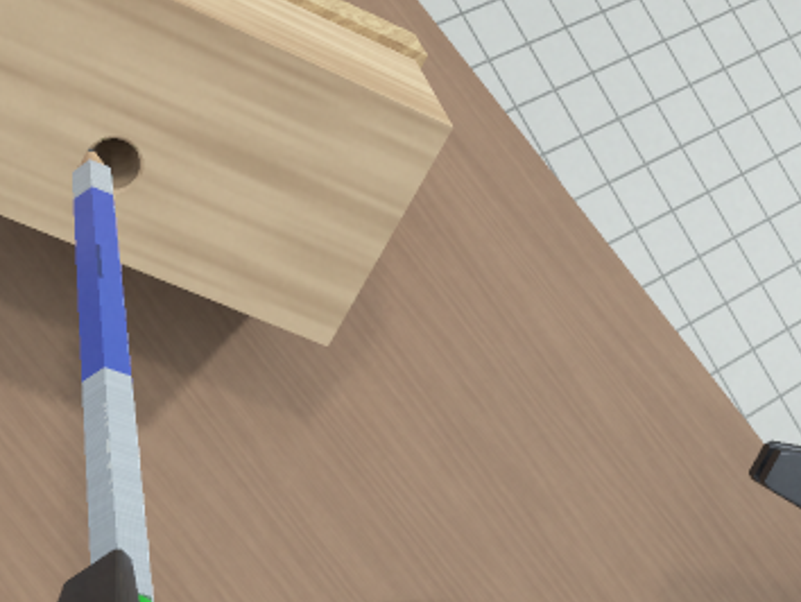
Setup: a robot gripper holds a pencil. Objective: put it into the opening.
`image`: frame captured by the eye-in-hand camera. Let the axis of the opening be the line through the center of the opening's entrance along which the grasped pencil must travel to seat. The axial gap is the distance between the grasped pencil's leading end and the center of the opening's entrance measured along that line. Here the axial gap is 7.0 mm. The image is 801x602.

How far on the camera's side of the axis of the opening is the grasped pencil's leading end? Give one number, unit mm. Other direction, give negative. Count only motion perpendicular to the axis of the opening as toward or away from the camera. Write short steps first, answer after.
Leading end at (90, 150), opening at (114, 165)
Gap along the axis ≈ 7.0 mm
Pushed straight in, it lands at (91, 137)
Its miss has a component of 26.1 px towards the camera
Scale that way ≈ 5.04 px/mm
Offset = 26.1 / 5.04 = 5.2 mm
=> 5.2
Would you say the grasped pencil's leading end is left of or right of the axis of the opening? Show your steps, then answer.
Leading end at (90, 150), opening at (114, 165)
Gap along the axis ≈ 7.0 mm
Pushed straight in, it lands at (91, 137)
Its miss has a component of 24.2 px left
Scale that way ≈ 5.18 px/mm
Offset = 24.2 / 5.18 = 4.7 mm
=> left
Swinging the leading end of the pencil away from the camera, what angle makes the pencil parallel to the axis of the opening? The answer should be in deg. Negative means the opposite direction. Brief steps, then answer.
Leading end at (90, 150)
50 mm back along its center line: (100, 281)
If it were straight, that would be at (82, 259)
The difference has a component of 22.0 px away from the camera
At about 5.82 px/mm, that's 22.0 / 5.82 = 3.8 mm
Its rear end leans asin(3.8 / 50) = 4° that way, so its leading end points towards the camera
=> 4
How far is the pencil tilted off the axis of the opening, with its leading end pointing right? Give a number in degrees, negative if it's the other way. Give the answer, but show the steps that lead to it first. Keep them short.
Leading end at (90, 150)
50 mm back along its center line: (100, 281)
If it were straight, that would be at (82, 259)
The difference has a component of 19.0 px right
At about 6.29 px/mm, that's 19.0 / 6.29 = 3.0 mm
Its rear end leans asin(3.0 / 50) = 3° that way, so its leading end points left
=> -3
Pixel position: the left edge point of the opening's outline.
(87, 163)
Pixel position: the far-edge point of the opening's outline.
(112, 190)
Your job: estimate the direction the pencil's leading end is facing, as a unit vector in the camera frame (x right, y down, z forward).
[-0.06, -0.63, 0.78]
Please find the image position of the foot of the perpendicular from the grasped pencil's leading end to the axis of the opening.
(113, 178)
